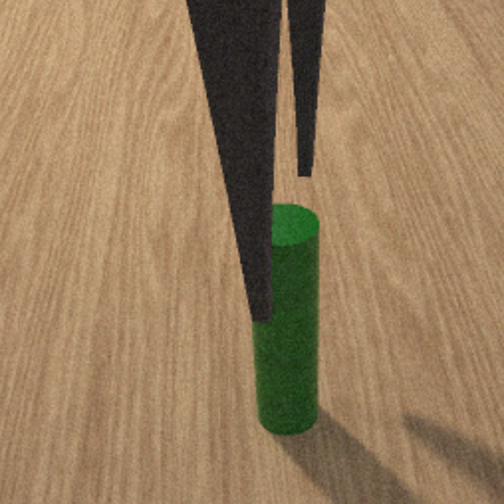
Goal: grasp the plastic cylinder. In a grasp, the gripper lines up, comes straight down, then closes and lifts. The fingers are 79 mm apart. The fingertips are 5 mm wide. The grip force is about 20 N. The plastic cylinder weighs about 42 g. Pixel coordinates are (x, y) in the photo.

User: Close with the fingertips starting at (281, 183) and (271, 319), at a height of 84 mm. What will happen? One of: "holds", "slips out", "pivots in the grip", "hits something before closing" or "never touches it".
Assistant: holds
